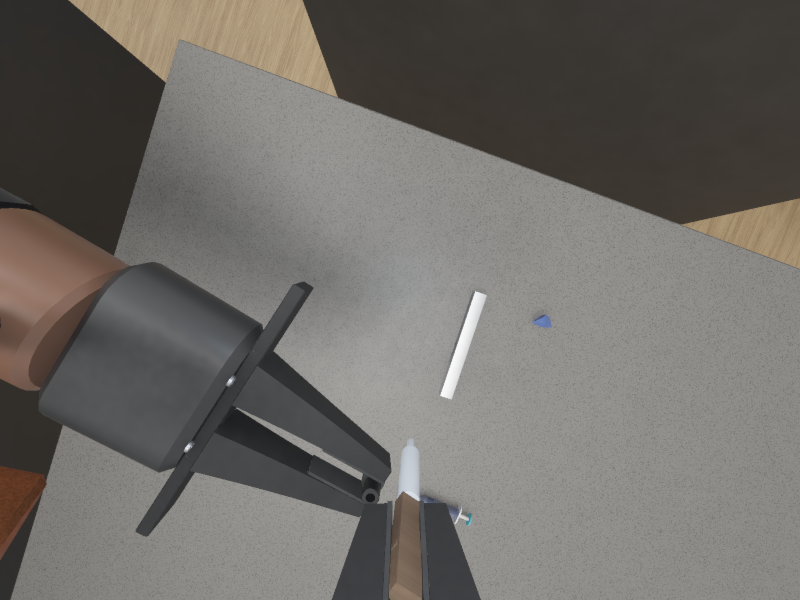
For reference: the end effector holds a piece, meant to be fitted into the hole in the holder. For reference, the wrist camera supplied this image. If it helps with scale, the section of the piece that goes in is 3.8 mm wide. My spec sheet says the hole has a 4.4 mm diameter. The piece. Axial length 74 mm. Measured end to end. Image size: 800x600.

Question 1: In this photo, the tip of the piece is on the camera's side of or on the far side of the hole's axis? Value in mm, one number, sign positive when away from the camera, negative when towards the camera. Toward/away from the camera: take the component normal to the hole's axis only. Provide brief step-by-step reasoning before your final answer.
Tip at (410, 441), hole at (370, 497)
Gap along the axis ≈ 0.8 mm
Pushed straight in, it lands at (410, 441)
Its miss has a component of 59.5 px towards the camera
Scale that way ≈ 2.1 px/mm
Offset = 59.5 / 2.1 = 28.3 mm
Answer: -28.3
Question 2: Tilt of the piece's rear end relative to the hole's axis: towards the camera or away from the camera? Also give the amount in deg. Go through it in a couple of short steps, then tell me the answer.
Tip at (410, 441)
50 mm back along its center line: (407, 523)
If it were straight, that would be at (413, 513)
The difference has a component of 11.4 px away from the camera
At about 3.05 px/mm, that's 11.4 / 3.05 = 3.7 mm
Its rear end leans asin(3.7 / 50) = 4° that way, so its tip points towards the camera
Answer: away, 4°
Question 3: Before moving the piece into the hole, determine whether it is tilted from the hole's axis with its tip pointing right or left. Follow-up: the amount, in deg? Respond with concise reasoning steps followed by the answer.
Tip at (410, 441)
50 mm back along its center line: (407, 523)
If it were straight, that would be at (413, 513)
The difference has a component of 5.6 px left
At about 3.18 px/mm, that's 5.6 / 3.18 = 1.8 mm
Its rear end leans asin(1.8 / 50) = 2° that way, so its tip points right
Answer: right, 2°
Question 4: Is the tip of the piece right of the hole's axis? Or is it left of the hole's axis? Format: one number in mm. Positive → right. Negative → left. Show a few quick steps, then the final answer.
Tip at (410, 441), hole at (370, 497)
Gap along the axis ≈ 0.8 mm
Pushed straight in, it lands at (410, 441)
Its miss has a component of 36.1 px right
Scale that way ≈ 2.17 px/mm
Offset = 36.1 / 2.17 = 16.6 mm
Answer: 16.6
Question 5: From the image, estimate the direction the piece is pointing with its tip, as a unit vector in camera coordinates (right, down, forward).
[0.03, -0.14, 0.99]
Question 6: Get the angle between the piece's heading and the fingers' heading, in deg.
11°
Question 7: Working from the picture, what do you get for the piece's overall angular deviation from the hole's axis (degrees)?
5°
